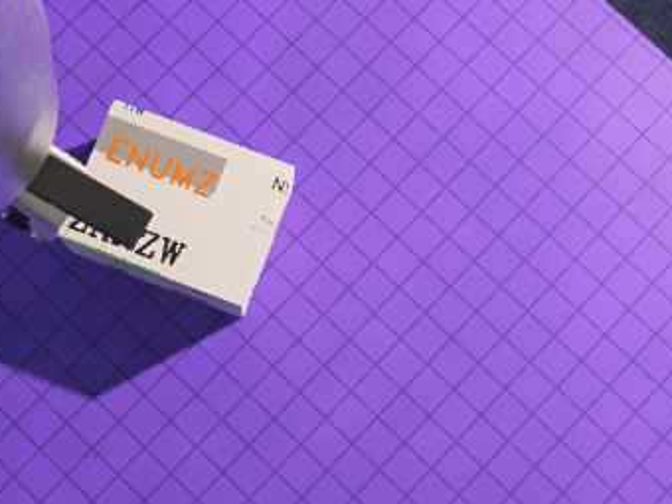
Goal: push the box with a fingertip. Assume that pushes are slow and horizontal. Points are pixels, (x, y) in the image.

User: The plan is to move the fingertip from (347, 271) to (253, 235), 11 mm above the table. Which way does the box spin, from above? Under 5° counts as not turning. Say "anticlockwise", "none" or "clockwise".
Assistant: none
